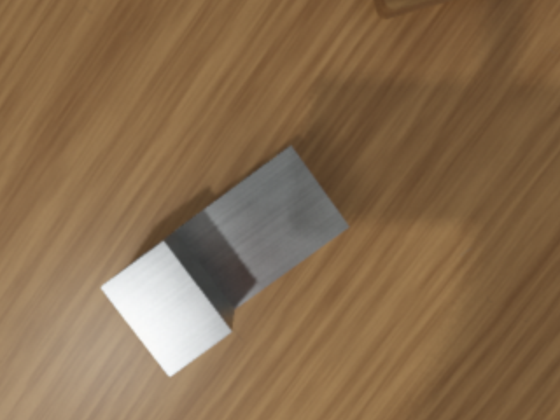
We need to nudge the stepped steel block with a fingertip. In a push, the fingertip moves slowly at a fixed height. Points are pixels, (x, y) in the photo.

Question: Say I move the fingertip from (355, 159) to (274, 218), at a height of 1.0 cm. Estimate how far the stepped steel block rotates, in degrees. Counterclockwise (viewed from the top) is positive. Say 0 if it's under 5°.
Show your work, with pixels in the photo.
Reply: In the photo, it goes mostly left.
The center of mass is at (209, 268). Projected to the push's height, it's at (210, 264).
The push's line passes through the center of mass.
Pushing left, through the center of mass, slides it with almost no turn.
Answer: 0
